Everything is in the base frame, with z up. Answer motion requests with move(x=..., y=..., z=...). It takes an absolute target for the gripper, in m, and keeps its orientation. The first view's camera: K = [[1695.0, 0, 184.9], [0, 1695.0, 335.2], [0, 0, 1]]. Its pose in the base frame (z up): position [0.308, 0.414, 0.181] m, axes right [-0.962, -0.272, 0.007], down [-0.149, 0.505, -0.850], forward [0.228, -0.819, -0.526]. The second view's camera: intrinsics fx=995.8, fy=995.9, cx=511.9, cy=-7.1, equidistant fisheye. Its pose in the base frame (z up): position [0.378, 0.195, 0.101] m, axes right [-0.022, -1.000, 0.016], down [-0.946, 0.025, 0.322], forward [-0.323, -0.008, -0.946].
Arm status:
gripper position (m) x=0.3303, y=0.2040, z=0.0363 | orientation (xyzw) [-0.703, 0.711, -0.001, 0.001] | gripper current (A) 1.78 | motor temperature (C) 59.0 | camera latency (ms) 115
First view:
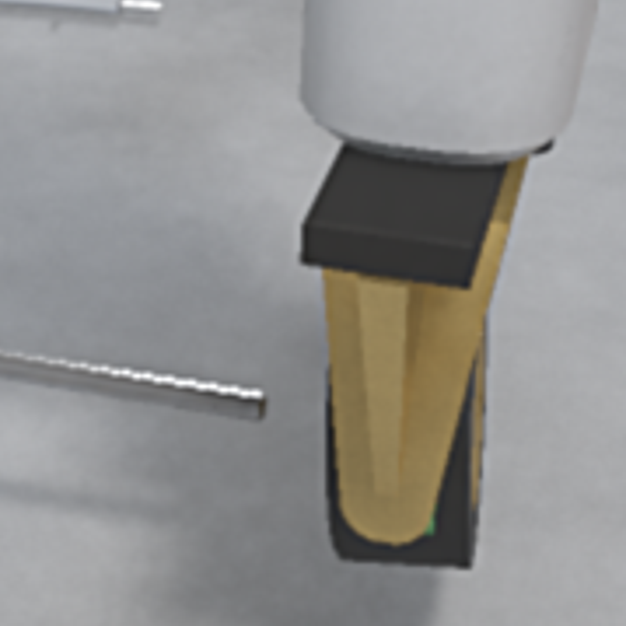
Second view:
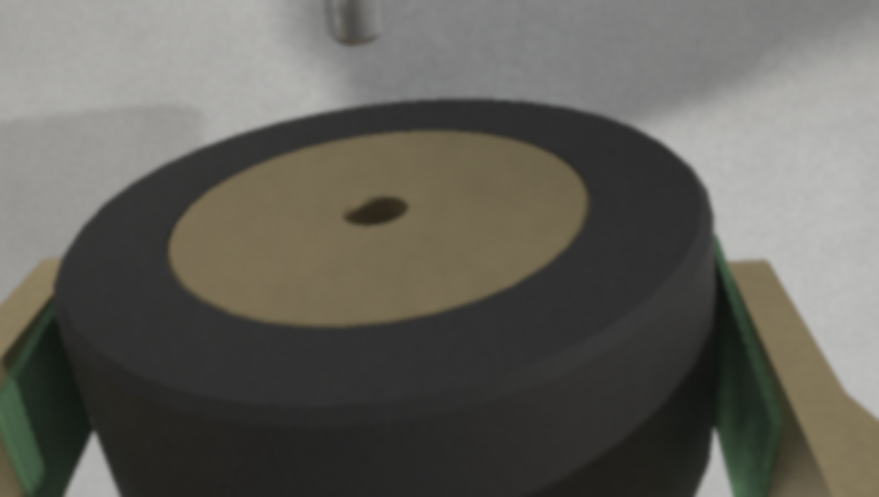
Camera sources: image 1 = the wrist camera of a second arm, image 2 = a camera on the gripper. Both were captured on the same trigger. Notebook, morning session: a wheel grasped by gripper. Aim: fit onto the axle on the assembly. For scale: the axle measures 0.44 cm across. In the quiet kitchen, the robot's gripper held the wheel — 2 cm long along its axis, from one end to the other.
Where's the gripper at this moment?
x=0.3303, y=0.2040, z=0.0363
